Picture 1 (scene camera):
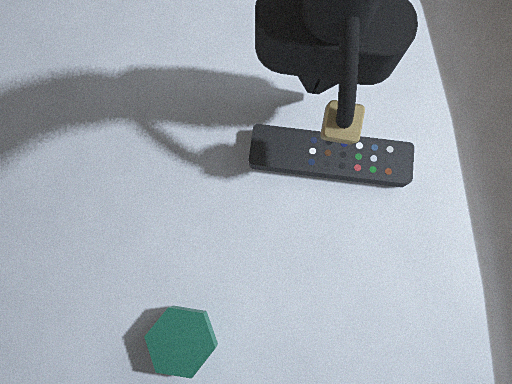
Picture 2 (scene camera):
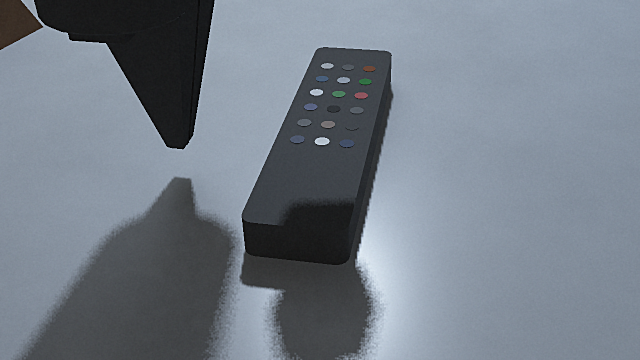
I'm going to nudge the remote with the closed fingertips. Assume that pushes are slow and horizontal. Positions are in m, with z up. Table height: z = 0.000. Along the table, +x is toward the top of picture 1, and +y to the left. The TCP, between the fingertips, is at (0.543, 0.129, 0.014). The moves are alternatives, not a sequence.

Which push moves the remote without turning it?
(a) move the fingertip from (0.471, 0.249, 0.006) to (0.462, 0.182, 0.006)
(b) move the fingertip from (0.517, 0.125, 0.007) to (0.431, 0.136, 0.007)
(a)
